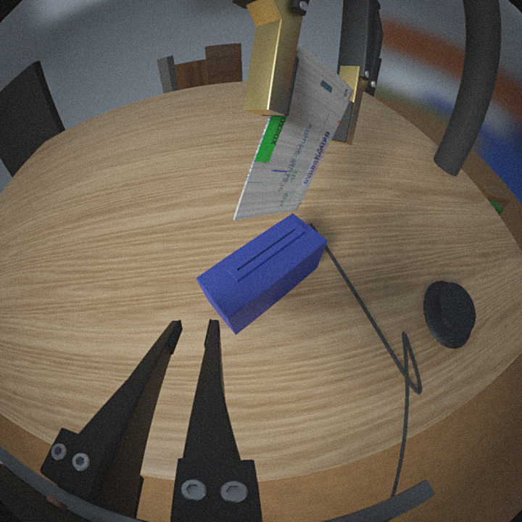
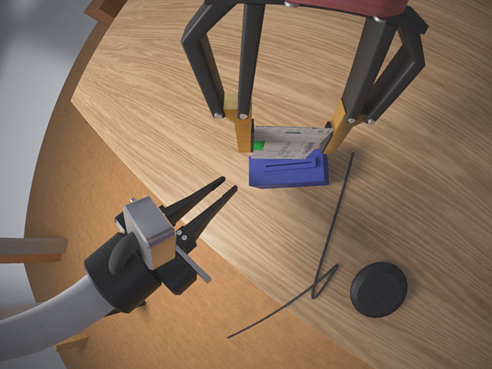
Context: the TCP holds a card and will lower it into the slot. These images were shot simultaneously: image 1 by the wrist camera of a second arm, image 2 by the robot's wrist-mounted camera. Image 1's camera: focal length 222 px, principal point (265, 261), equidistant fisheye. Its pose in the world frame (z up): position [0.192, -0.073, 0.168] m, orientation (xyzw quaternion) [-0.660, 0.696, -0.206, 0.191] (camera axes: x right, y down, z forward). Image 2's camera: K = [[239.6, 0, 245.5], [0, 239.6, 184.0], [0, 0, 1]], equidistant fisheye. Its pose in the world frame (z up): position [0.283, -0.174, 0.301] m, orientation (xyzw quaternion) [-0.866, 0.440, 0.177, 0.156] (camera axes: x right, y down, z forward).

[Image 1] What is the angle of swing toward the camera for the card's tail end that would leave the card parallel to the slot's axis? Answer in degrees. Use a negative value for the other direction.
19.1
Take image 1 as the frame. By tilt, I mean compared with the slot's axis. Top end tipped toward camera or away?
away
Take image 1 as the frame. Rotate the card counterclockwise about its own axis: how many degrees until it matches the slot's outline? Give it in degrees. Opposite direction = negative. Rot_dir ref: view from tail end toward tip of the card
0.0
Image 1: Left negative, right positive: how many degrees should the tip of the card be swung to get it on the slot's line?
18.6°
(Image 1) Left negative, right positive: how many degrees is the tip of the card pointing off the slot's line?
-18.6°
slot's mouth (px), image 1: (268, 247)
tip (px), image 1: (270, 214)
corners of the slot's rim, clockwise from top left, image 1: (237, 268), (295, 228), (296, 229), (238, 270)
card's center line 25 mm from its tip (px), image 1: (286, 175)
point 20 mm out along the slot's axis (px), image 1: (269, 228)
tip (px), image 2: (278, 158)
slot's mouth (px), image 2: (287, 164)
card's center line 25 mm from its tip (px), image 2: (282, 151)
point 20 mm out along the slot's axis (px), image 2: (282, 160)
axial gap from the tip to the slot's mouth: 33 mm
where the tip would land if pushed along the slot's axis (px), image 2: (287, 164)
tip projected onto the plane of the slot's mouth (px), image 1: (269, 248)
